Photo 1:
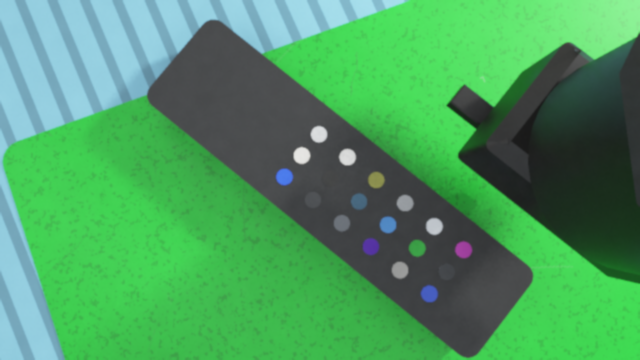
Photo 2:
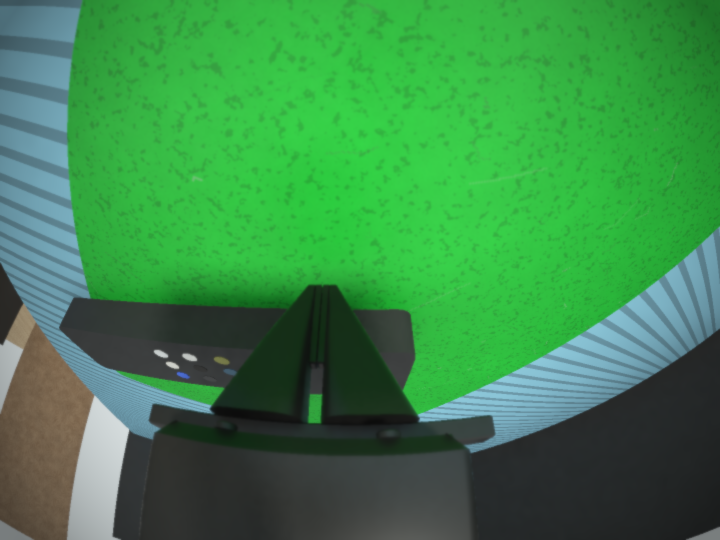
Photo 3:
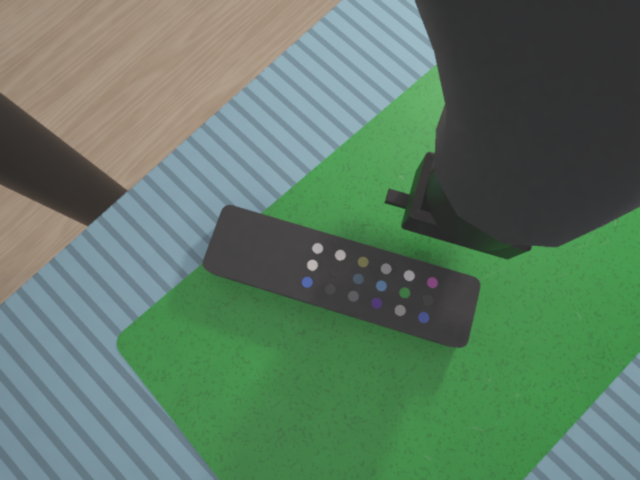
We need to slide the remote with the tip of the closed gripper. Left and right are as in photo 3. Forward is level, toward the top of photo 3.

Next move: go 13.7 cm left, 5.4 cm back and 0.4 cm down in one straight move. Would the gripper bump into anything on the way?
Yes
